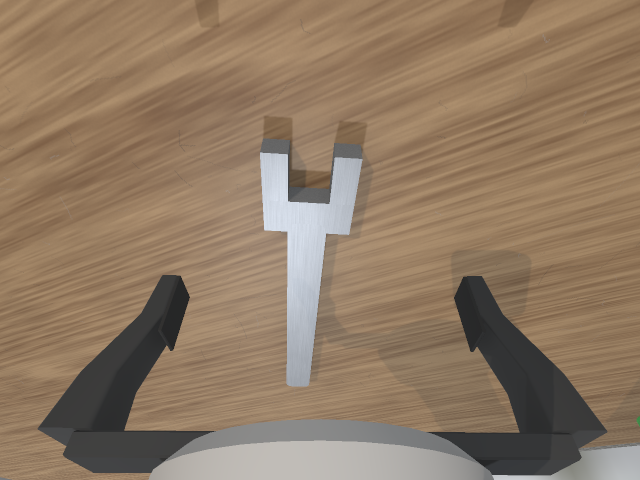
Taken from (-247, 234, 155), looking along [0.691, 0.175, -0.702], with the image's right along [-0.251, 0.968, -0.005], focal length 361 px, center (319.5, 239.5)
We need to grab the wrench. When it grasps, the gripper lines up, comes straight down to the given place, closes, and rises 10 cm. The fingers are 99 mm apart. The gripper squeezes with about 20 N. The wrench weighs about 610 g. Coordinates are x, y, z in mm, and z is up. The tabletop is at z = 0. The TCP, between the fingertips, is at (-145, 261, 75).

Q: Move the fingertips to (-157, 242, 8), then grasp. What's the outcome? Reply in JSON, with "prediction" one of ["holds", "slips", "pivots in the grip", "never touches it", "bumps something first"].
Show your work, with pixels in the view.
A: Open fingertips: (181, 147) and (396, 147)
Their height above the table: 8 mm
Way in: clear.
The fingers overlap it by 5 mm from their tips.
Width at the pads: 46 mm
Once gripped, the pads press on it head-on.
Weight: about 610 g
Center of mass: (303, 295), 114 mm horizontally from the middle of where it's gripped
That's more twist than the pads can resist.
Answer: {"prediction": "pivots in the grip"}

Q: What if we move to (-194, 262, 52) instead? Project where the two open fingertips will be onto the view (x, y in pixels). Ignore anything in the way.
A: (210, 137) and (524, 137)

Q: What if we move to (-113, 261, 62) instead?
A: (193, 305) and (414, 305)

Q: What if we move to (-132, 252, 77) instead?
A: (161, 307) and (421, 308)

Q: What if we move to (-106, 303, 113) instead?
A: (272, 440) and (529, 442)
